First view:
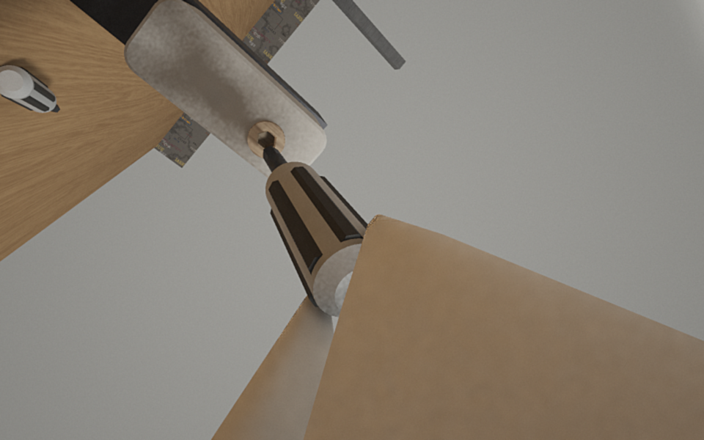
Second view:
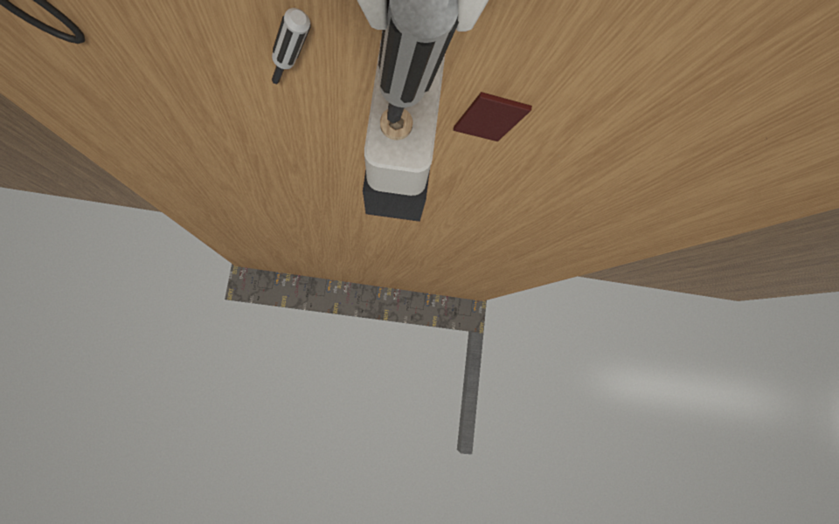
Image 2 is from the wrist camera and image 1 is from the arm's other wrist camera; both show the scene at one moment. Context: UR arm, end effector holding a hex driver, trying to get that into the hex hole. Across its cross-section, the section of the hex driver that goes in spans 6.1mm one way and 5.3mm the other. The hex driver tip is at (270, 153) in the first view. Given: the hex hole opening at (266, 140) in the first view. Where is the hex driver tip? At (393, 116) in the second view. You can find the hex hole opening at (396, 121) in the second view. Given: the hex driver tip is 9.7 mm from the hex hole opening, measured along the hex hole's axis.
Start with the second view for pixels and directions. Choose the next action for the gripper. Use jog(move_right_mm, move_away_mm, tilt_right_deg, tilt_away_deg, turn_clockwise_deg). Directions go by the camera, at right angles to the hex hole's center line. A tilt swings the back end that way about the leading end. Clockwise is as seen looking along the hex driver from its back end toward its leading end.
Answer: jog(1.3, 2.6, -4, 10, 6)
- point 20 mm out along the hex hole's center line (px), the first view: (265, 153)
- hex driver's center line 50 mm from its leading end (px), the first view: (306, 208)
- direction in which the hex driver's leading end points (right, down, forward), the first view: [-0.36, -0.43, 0.83]
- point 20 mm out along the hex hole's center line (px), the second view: (397, 97)
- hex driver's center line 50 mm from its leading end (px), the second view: (407, 65)
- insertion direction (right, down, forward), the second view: [-0.07, 0.17, 0.98]
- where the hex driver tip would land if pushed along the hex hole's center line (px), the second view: (393, 127)
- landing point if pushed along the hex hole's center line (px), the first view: (270, 147)
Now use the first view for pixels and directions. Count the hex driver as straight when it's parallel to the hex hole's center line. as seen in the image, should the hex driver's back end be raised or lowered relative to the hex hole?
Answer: it should be raised.
